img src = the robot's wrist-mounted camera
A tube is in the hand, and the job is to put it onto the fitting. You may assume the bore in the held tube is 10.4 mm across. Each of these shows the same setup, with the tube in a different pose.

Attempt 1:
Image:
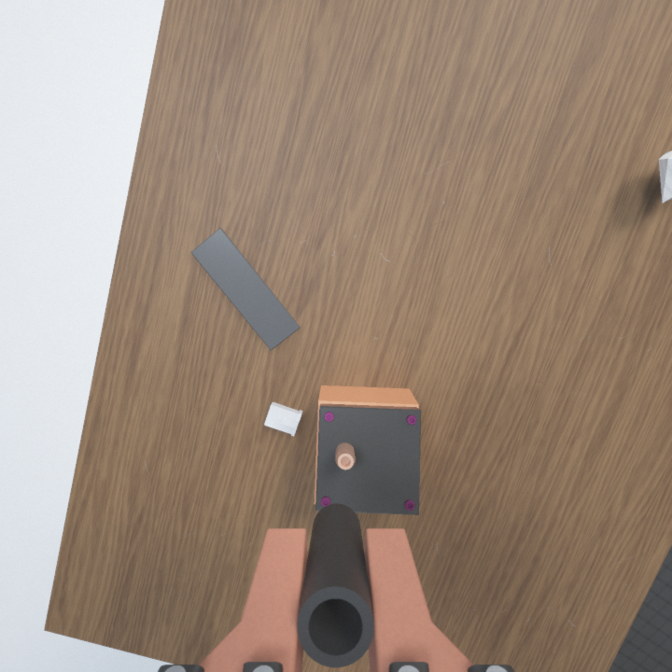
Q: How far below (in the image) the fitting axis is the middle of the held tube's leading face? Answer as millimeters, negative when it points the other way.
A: 2.6
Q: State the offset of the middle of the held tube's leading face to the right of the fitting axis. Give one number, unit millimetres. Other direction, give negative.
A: -4.2
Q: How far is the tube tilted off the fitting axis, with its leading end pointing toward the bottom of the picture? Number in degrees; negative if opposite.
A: 0
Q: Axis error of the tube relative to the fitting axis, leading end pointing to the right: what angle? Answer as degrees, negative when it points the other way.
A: 0
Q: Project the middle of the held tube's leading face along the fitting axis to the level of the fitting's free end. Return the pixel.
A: (337, 467)

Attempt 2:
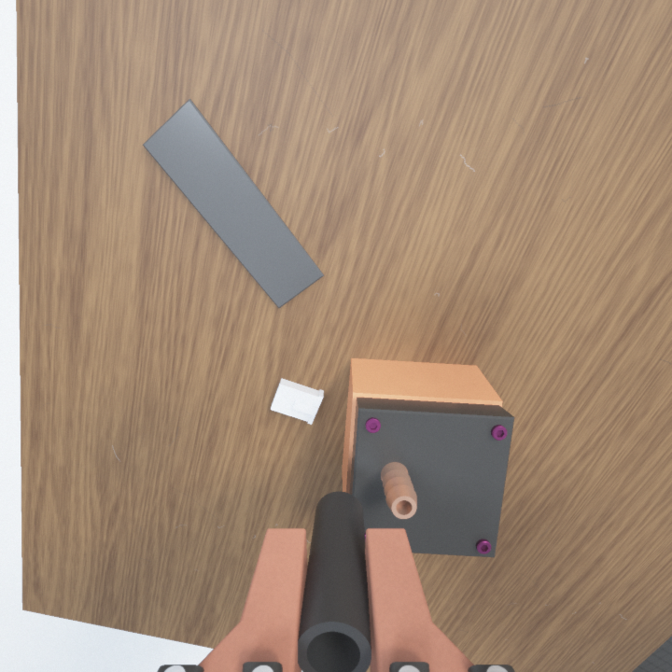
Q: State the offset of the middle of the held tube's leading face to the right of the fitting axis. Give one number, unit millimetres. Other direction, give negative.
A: -20.1
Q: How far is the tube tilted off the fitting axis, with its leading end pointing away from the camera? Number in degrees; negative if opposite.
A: 0
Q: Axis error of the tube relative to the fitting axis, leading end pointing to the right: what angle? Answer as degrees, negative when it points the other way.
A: 2
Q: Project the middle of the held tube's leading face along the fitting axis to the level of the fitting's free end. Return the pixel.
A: (339, 510)

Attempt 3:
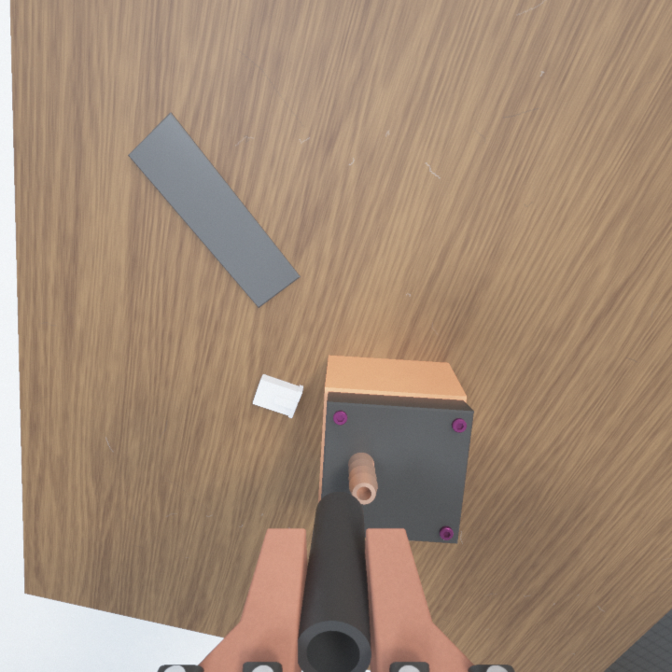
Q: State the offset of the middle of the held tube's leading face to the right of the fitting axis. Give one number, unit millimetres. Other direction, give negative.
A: -8.1
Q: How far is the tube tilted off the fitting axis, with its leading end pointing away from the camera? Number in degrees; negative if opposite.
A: 0
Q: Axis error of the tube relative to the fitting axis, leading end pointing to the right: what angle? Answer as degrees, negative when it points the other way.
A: 1
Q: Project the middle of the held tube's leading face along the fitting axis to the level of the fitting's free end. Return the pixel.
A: (339, 493)

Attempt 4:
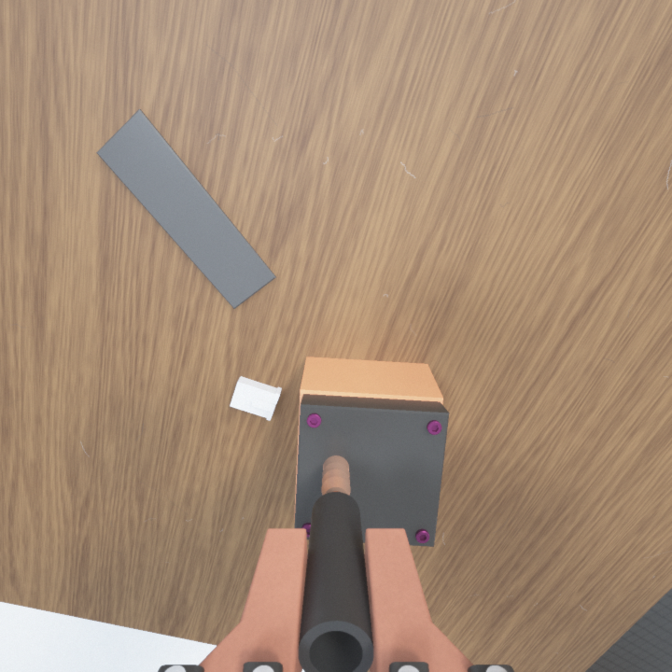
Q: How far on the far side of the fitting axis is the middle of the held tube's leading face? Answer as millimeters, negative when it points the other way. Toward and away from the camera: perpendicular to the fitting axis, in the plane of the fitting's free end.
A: 0.0
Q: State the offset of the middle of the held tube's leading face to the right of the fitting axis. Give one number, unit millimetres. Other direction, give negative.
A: 0.0
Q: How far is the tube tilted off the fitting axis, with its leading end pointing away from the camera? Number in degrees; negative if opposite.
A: 0
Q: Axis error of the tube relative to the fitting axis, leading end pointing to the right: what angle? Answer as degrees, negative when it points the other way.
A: 0
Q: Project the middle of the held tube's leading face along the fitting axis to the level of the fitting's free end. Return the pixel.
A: (335, 497)

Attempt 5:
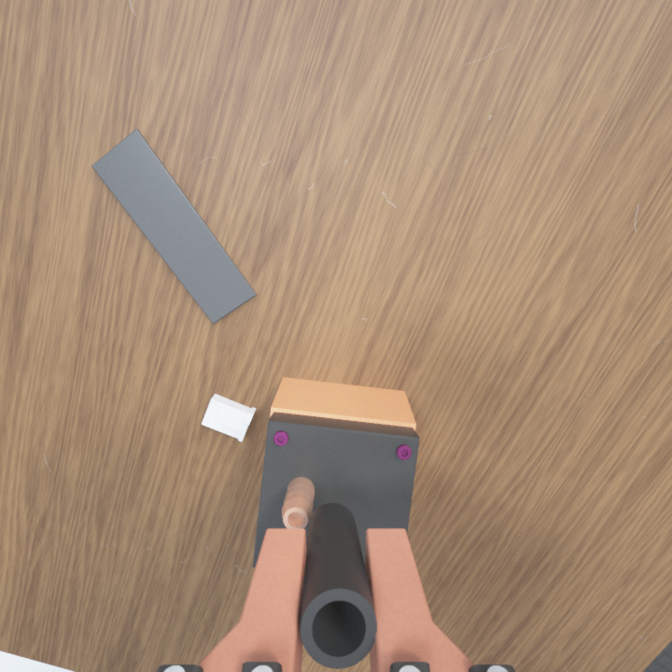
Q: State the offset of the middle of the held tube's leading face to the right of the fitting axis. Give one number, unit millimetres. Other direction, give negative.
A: 11.6
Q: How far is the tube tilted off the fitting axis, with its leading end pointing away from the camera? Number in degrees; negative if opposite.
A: 7
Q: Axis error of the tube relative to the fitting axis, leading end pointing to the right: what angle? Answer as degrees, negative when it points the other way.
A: -1
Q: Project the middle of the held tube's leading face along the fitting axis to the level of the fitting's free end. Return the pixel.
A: (332, 522)

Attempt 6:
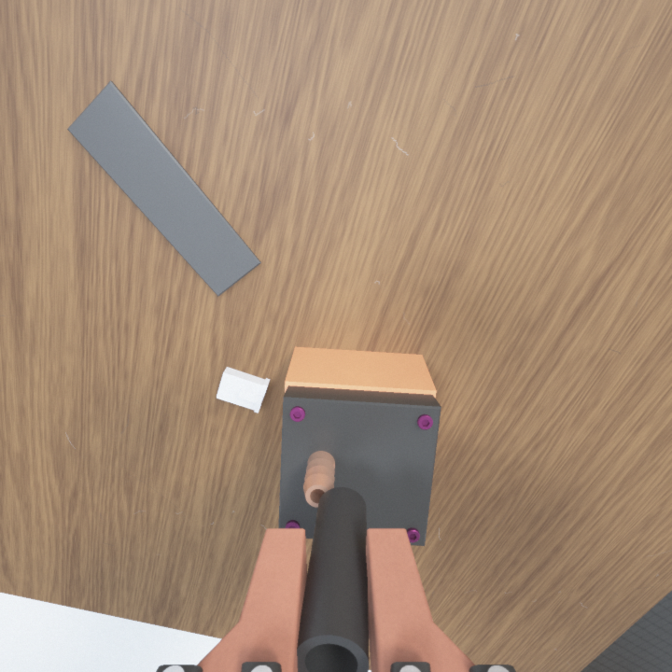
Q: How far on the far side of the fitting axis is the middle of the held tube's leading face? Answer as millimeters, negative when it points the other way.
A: 2.2
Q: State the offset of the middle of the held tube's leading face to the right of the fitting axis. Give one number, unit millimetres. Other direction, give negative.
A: 7.7
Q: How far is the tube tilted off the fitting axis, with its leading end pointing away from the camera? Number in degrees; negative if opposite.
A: -5
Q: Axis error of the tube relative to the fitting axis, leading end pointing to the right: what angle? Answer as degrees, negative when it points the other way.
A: 3
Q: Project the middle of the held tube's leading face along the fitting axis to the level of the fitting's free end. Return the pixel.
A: (342, 503)

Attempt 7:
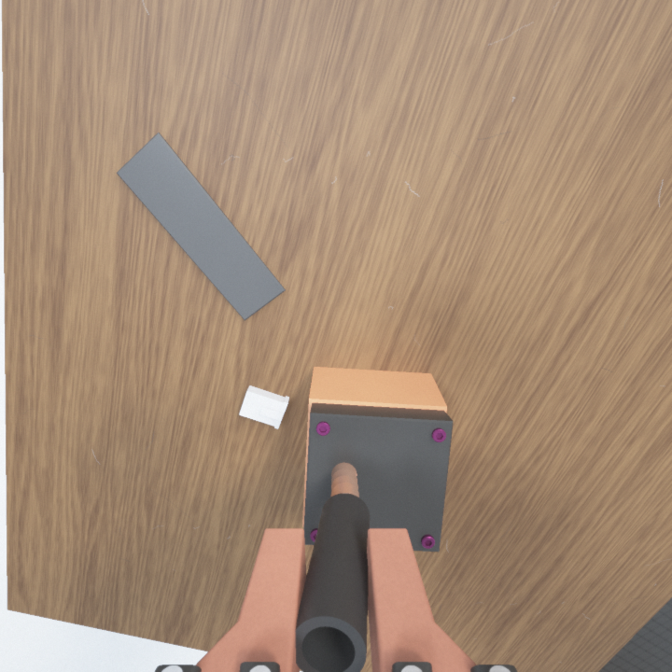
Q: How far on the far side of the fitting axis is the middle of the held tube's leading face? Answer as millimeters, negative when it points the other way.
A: -3.9
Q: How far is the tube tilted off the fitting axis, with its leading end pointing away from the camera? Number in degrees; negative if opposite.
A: 0
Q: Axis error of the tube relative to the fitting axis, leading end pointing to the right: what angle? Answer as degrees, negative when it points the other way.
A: 6
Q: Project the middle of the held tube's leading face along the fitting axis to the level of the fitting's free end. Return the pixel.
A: (344, 492)

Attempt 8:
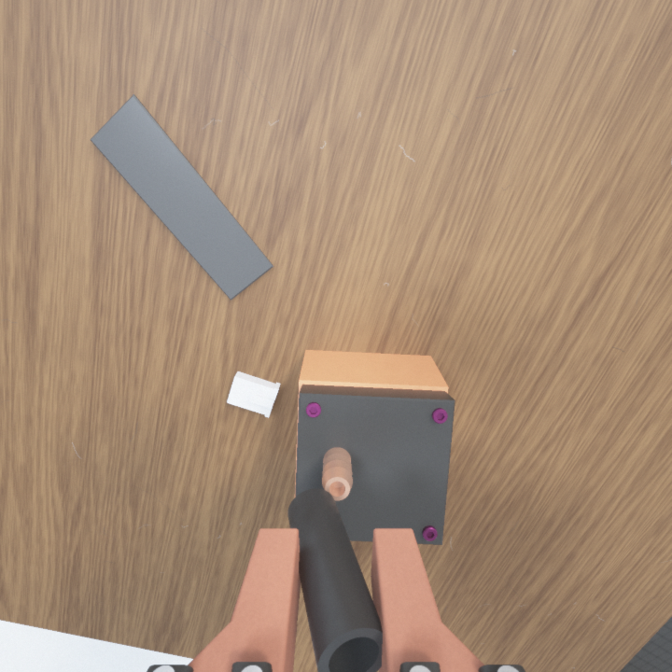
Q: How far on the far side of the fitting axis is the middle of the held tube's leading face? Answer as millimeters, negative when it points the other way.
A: 5.8
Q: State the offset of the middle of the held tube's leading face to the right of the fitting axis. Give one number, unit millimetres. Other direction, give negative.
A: -7.6
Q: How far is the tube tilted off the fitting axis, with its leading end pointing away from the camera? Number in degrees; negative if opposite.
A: -7
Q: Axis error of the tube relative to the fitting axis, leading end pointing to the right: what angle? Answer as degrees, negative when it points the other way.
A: -15
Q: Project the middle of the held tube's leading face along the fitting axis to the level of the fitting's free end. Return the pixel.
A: (312, 505)
